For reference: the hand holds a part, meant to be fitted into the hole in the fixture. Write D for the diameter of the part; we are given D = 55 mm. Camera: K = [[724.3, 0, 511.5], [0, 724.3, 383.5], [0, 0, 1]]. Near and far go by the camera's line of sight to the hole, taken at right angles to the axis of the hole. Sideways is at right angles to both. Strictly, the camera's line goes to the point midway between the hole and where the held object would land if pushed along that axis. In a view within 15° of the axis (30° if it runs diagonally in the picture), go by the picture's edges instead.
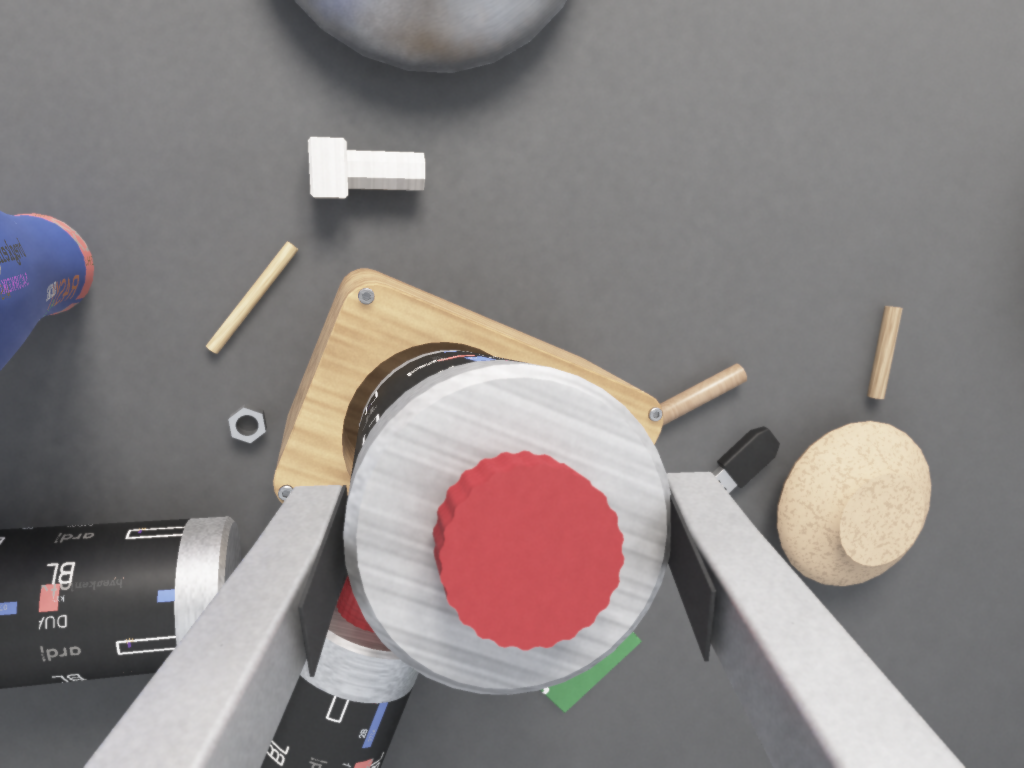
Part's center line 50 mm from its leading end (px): [472, 471]
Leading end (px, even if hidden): [450, 440]
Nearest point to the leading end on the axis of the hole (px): [451, 457]
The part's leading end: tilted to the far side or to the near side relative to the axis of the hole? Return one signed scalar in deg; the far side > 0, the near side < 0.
9
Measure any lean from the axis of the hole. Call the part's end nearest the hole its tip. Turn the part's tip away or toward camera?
toward
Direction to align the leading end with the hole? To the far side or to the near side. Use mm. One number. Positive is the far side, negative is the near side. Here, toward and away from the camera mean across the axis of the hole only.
4.7
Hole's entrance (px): [441, 437]
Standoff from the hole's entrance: 20.4 mm
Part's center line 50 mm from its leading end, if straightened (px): [483, 502]
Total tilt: 9 degrees
